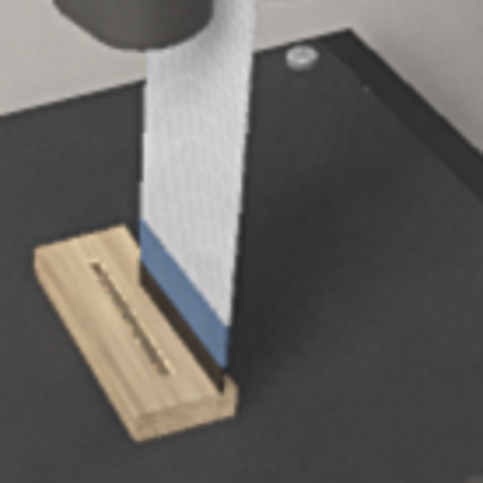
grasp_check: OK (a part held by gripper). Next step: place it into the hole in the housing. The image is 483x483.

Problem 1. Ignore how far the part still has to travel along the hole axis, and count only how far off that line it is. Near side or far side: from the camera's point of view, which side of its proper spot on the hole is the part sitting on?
Near side
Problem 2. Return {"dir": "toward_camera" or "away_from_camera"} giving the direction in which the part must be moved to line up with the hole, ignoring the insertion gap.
{"dir": "away_from_camera"}
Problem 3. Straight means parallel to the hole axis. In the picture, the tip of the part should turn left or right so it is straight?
right
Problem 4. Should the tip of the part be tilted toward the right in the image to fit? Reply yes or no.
yes
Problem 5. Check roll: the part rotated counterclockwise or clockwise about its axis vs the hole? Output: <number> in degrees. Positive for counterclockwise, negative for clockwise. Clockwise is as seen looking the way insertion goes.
2
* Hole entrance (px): (129, 314)
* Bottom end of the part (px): (179, 336)
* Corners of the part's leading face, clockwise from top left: (139, 285), (143, 284), (222, 391), (218, 392)
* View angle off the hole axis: 52°
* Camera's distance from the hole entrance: 20.5 cm
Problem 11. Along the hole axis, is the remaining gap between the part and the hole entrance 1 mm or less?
Yes
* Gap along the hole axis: 0.2 mm
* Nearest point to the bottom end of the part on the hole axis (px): (129, 313)
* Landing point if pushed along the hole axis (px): (179, 337)
